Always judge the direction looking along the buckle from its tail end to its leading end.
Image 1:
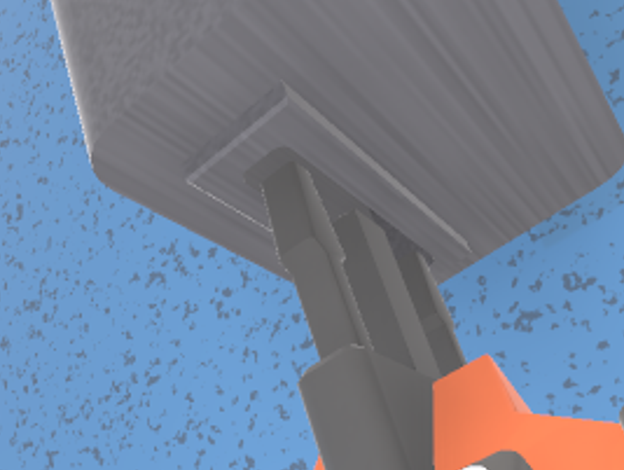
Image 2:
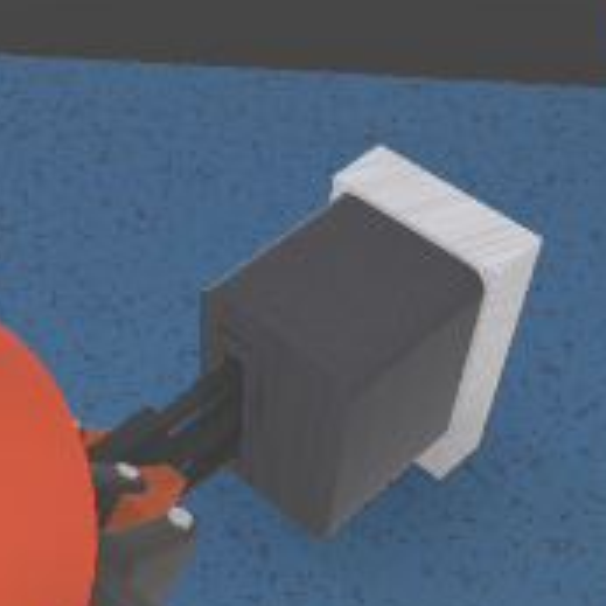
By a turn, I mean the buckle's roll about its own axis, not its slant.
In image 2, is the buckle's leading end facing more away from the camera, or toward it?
Away
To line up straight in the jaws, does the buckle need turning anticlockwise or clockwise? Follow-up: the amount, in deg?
0°
